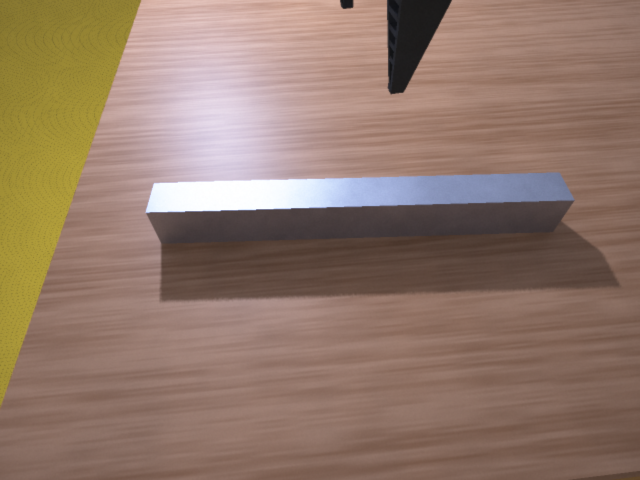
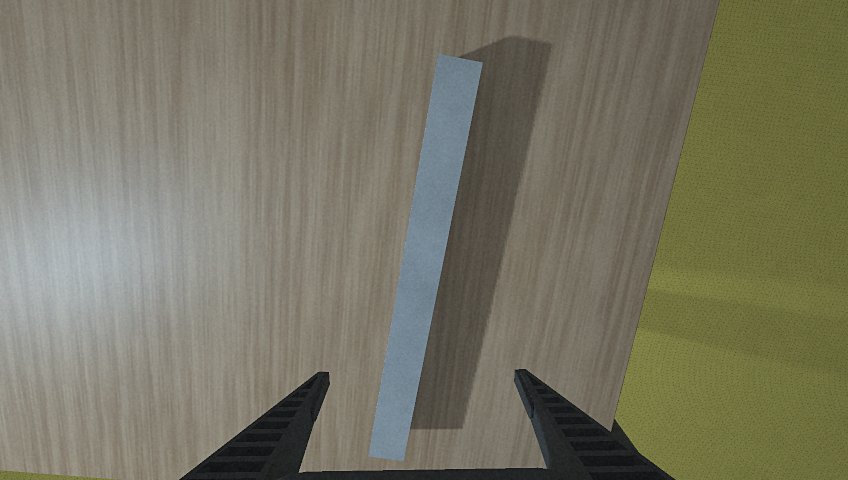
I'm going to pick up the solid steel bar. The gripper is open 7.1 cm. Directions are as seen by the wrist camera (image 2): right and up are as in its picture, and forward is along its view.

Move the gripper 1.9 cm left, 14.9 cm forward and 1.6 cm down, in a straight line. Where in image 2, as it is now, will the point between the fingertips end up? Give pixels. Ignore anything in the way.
(397, 328)

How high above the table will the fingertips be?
-1.3 cm

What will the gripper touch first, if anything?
The table

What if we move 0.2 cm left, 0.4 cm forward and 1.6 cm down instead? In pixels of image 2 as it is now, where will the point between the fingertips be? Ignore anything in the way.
(417, 412)

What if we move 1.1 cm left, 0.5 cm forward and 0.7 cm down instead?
(393, 389)

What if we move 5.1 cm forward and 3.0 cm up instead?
(422, 283)

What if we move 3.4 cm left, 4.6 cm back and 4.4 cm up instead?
(293, 273)

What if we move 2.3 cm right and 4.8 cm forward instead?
(466, 343)

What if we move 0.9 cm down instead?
(422, 400)

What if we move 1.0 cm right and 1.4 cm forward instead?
(446, 364)

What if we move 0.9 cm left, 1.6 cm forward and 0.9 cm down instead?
(400, 385)
